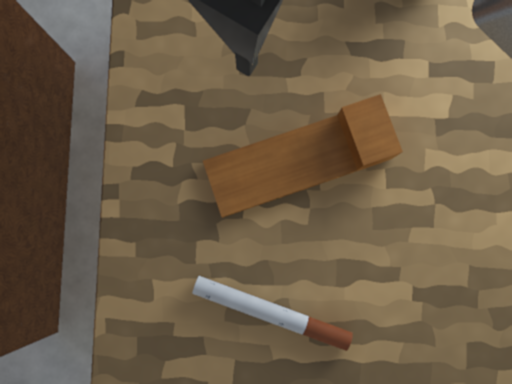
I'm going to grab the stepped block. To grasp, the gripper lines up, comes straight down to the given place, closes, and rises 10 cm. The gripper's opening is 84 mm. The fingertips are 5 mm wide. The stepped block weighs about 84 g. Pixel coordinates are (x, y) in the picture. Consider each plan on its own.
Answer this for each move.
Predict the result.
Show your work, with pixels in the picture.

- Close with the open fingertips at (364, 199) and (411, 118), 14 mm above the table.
Way in: clear.
The fingers overlap it by 23 mm from their tips.
They meet a corner or a slope.
That's too steep for friction to hold.
Answer: It slips out as the fingers close.

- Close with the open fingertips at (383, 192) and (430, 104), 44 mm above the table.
Way in: clear.
Between the pads: nothing. They close 7 mm short of it.
Answer: The fingers miss it, and close on air.

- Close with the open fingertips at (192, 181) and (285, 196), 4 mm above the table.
Way in: a finger hits the stepped block at (287, 191).
Answer: A finger hits the stepped block on the way in.

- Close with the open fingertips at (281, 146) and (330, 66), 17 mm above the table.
Way in: clear.
Between the pads: nothing. They close 6 mm short of it.
Answer: The fingers miss it, and close on air.

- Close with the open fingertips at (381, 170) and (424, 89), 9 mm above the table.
Way in: clear.
The fingers overlap it by 28 mm from their tips.
They only catch its edge, so the first finger pushes it aside.
Answer: A finger catches its edge, and pushes it aside.
